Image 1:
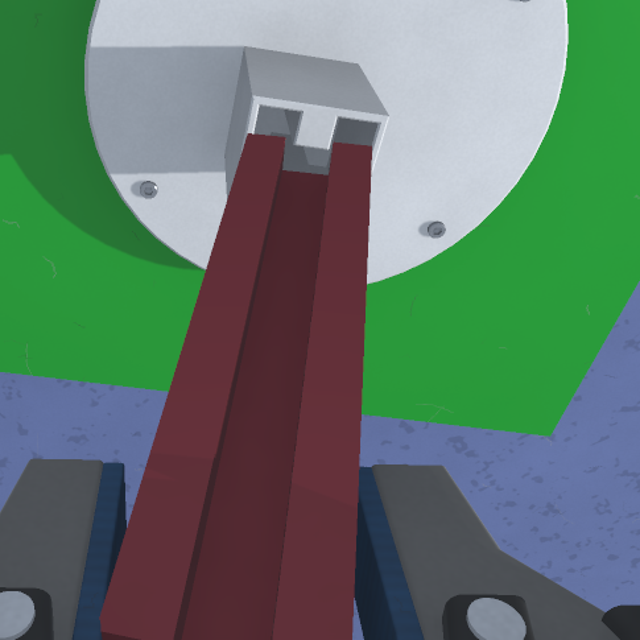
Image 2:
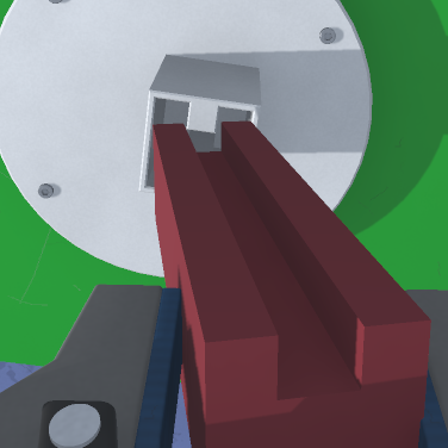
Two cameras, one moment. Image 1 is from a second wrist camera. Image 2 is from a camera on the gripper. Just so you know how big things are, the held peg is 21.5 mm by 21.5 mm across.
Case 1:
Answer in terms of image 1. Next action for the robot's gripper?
Tilt the held peg's back end 13° right and 4° closer to the camera, pivoting on its tip. Roll it 7° clockwise, as seen from its back end. Move the held peg 1.4 mm right and 1.0 mm farther from the camera. Then slide it straight in.
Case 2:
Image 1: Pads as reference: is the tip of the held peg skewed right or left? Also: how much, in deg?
11° right
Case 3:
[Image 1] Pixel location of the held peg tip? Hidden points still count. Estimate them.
[303, 191]
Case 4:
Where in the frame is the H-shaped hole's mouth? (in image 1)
[305, 170]
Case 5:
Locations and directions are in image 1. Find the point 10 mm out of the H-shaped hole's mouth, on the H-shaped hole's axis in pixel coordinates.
[311, 193]
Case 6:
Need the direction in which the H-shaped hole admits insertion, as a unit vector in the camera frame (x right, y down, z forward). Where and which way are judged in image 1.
[0.01, -0.55, 0.84]
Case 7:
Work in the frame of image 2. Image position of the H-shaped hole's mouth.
[198, 150]
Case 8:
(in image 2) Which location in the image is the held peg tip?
[202, 169]
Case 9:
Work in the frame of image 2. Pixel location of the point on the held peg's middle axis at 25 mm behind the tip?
[219, 207]
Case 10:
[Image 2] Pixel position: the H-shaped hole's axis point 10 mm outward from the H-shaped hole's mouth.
[195, 167]
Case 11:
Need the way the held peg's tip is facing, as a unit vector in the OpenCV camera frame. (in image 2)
[-0.19, -0.22, 0.96]
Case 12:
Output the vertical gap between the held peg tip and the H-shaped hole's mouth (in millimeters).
10.2
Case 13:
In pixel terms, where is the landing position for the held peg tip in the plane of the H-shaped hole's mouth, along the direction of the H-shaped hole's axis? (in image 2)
[205, 152]
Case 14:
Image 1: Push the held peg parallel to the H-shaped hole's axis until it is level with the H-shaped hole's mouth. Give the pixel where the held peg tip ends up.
[297, 168]
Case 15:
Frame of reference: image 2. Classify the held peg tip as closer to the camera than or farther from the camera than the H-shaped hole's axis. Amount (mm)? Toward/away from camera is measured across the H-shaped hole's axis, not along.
0.2 mm farther
